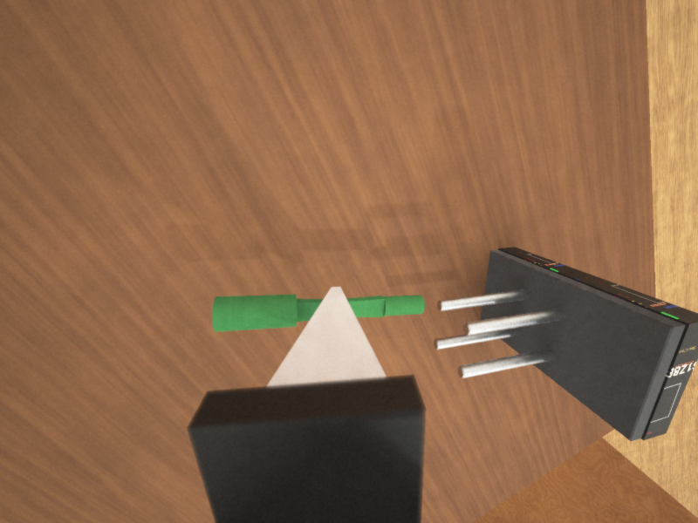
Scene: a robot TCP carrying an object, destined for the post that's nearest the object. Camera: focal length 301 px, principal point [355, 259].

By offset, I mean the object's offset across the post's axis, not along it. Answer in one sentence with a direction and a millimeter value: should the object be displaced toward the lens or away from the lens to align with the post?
It should be displaced 2.3 mm away from the lens.
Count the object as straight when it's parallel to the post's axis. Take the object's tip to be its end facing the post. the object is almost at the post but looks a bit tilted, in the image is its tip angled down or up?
its tip is angled down.
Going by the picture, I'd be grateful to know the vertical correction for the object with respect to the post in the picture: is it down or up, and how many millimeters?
Down, 2.3 mm
